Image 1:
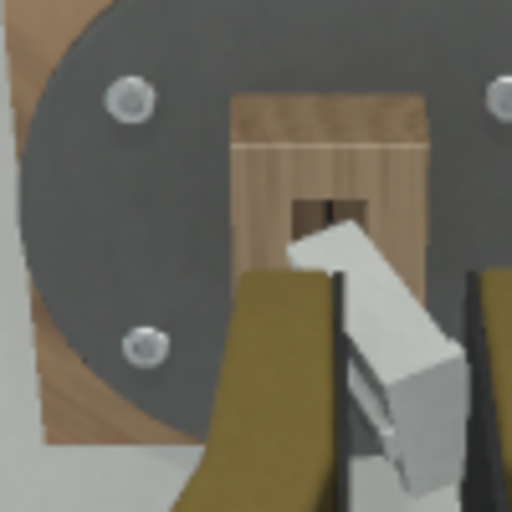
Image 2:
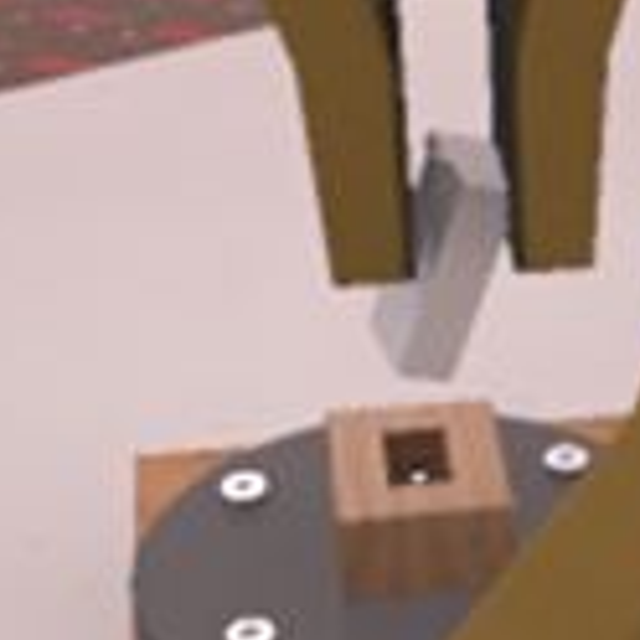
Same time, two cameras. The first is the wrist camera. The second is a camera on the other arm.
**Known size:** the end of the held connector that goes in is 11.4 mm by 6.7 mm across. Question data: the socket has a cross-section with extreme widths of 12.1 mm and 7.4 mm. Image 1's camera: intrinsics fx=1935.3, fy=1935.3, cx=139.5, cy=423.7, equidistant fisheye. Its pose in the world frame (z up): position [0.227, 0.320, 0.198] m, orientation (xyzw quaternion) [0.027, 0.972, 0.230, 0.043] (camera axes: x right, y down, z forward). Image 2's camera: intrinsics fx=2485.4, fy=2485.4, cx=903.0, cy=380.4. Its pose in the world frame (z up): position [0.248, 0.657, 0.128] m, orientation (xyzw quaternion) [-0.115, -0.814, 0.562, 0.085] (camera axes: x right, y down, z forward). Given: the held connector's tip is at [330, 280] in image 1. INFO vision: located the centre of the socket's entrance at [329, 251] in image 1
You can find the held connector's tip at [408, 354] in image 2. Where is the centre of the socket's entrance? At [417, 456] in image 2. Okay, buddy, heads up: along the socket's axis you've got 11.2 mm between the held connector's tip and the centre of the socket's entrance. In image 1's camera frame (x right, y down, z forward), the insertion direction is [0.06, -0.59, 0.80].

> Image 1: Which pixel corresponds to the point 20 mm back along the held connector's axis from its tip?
[415, 396]
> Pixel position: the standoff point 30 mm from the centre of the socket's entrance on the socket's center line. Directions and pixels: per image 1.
[335, 433]
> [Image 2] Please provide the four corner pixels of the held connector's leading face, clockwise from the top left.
[366, 325], [421, 332], [451, 384], [395, 377]
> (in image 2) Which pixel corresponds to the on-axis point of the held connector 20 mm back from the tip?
[463, 199]
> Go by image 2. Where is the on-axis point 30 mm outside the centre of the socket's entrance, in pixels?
[403, 220]
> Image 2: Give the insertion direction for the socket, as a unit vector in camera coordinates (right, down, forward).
[-0.05, 0.86, 0.50]
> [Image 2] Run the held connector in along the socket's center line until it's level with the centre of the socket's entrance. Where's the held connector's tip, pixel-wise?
[413, 439]
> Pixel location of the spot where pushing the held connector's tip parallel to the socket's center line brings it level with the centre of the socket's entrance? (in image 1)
[328, 219]
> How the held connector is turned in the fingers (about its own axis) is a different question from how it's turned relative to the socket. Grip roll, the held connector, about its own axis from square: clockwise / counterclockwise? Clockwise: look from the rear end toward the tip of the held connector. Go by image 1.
Counterclockwise
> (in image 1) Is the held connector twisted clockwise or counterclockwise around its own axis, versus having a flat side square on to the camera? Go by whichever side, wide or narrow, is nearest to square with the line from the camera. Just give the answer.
Clockwise
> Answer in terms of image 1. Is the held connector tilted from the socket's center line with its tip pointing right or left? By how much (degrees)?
Left, 20 degrees
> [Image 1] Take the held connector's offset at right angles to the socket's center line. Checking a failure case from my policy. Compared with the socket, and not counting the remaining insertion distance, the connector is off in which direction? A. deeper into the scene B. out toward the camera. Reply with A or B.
B
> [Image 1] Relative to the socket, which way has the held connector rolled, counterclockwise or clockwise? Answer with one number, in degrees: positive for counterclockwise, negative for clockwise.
13
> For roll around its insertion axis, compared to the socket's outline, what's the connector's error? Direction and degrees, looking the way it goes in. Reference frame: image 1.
Counterclockwise 13°
